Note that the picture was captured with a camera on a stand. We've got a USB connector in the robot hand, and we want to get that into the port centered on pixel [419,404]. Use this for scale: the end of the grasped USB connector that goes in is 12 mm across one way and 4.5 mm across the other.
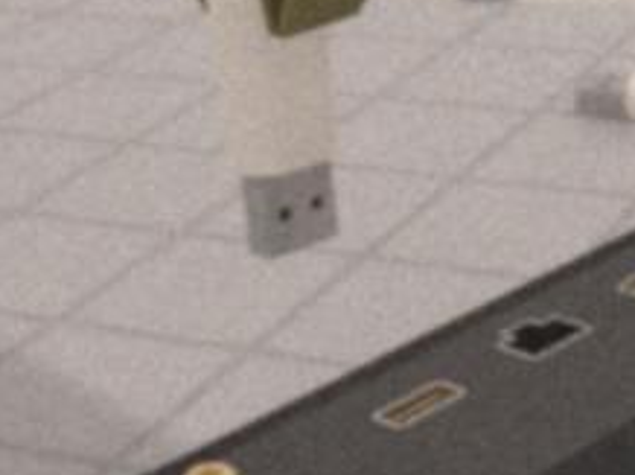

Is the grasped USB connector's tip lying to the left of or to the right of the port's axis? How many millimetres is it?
Left, 14.5 mm
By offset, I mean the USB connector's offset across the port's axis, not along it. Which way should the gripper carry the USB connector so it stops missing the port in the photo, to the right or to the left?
It should carry it to the right.
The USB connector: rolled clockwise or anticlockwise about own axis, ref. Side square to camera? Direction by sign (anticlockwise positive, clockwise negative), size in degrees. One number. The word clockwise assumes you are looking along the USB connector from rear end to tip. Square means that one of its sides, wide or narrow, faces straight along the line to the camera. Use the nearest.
35
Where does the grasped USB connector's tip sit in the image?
(295, 244)
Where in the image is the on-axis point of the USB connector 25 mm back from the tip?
(274, 65)
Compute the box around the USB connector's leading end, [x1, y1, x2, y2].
[249, 228, 340, 261]
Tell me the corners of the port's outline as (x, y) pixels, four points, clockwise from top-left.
(375, 416), (438, 382), (462, 392), (399, 426)
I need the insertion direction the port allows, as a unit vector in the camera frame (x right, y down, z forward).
[0.07, 0.91, 0.40]
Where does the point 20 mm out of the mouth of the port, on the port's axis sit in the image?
(406, 274)
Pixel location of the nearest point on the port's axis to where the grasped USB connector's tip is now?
(403, 238)
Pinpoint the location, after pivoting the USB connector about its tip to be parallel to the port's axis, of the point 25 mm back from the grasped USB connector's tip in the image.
(273, 68)
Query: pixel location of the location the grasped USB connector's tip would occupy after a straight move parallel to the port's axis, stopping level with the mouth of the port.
(315, 409)
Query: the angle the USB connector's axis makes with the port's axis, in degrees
3°
